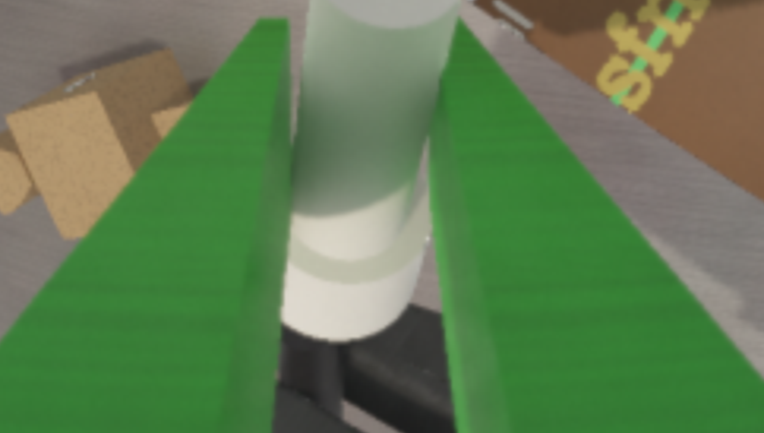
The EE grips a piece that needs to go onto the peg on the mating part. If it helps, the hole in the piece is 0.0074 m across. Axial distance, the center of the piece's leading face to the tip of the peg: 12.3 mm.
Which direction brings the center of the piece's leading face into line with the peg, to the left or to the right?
left

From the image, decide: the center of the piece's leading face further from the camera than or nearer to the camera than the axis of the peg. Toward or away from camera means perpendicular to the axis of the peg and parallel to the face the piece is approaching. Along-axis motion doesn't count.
nearer

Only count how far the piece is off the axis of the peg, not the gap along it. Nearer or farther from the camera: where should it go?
farther

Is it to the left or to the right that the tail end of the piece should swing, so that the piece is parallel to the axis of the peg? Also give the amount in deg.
left, 6 degrees

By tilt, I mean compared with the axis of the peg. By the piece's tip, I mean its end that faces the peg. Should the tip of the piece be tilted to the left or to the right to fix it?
The tip should be tilted to the right.

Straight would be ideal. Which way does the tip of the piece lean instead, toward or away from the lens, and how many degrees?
Away from the lens, 4°

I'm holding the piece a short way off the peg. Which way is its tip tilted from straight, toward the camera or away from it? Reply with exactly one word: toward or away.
away
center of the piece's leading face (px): (335, 269)
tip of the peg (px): (306, 321)
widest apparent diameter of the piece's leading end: 162 px
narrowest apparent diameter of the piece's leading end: 138 px
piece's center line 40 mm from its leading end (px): (378, 32)
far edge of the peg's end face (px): (304, 293)
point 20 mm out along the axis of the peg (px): (298, 223)
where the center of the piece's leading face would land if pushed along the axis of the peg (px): (337, 326)
